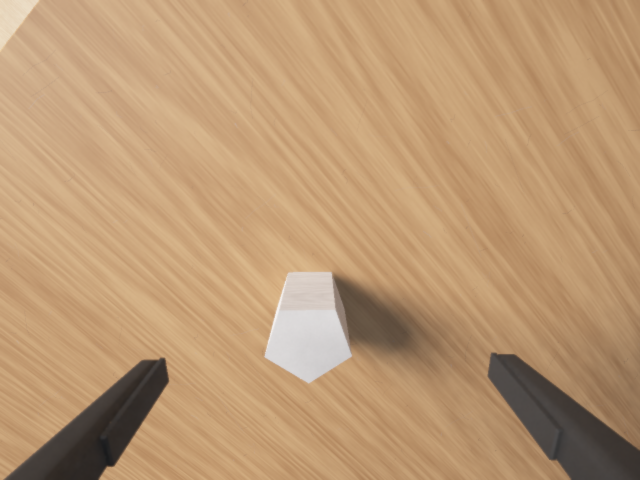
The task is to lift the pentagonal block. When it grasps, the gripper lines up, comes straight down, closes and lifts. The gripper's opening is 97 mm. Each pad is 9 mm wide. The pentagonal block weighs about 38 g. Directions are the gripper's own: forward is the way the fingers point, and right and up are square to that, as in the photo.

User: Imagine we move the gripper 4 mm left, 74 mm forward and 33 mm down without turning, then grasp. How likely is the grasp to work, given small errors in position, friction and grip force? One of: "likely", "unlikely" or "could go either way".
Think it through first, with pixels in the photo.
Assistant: Open fingertips: [229, 331] and [404, 328]
Their height above the table: 8 mm
Way in: clear.
The fingers overlap it by 35 mm from their tips.
They only catch its edge, so the first finger pushes it aside.
Answer: unlikely

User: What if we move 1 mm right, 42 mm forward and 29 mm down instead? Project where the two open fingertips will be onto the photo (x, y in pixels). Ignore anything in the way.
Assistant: [221, 362] and [434, 358]

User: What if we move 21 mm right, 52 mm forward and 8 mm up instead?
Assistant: [263, 277] and [477, 274]
